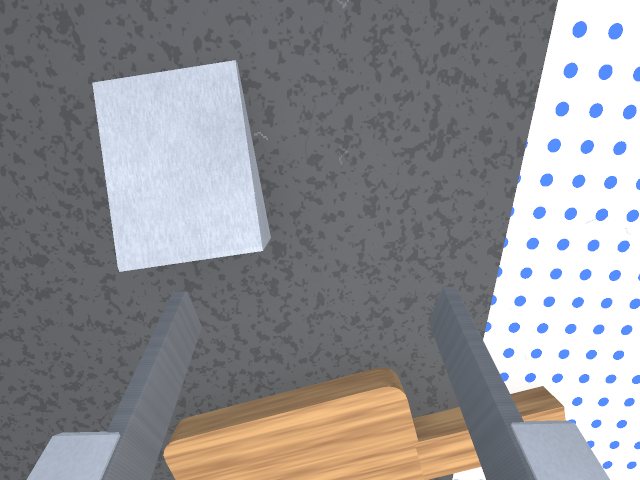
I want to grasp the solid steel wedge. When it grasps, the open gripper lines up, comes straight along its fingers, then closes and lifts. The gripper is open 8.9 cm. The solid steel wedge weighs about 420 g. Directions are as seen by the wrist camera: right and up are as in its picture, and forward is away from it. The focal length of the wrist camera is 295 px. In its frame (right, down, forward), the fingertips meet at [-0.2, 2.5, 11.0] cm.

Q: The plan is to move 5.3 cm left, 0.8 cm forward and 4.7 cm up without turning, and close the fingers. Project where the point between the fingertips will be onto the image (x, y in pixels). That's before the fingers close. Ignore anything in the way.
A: [182, 185]

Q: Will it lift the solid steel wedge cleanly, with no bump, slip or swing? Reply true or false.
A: true
